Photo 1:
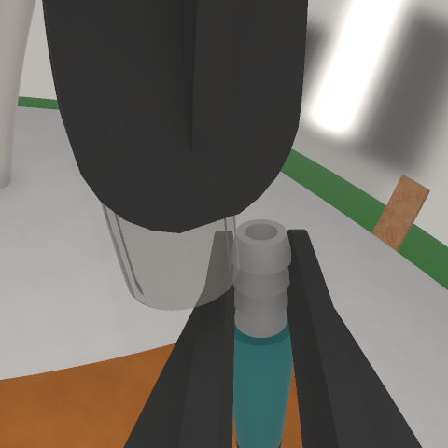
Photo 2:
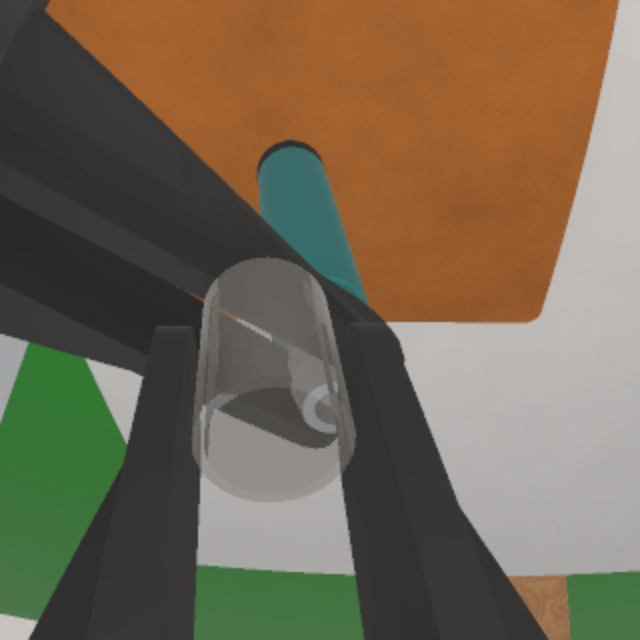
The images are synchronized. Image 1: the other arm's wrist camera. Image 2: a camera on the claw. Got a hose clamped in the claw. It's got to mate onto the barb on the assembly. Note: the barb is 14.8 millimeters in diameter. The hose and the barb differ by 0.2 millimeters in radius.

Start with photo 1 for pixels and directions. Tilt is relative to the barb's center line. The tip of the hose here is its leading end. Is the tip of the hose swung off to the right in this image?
Yes.
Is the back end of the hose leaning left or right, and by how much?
Left, 2°
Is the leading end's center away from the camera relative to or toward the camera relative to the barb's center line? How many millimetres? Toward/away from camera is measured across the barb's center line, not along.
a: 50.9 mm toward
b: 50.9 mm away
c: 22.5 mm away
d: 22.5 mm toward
d
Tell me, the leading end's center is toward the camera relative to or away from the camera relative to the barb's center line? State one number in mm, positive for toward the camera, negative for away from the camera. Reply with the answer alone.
22.5
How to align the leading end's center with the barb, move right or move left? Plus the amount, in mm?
Right, 15.1 mm
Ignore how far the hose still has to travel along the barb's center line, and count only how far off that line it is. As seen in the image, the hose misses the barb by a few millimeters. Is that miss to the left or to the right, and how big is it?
To the left, 15.1 mm
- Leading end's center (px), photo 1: [182, 270]
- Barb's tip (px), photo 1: [261, 231]
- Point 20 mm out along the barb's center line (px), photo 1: [261, 146]
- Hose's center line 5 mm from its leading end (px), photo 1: [176, 244]
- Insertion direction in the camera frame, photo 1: [0.01, 0.86, 0.50]
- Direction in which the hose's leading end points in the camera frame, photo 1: [0.04, 0.85, 0.52]
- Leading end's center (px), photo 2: [265, 313]
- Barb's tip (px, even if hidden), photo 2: [335, 408]
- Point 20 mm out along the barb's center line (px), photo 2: [350, 490]
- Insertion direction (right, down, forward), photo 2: [-0.02, -0.51, 0.86]
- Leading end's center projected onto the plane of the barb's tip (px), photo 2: [263, 288]
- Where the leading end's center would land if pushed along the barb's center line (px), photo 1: [188, 304]
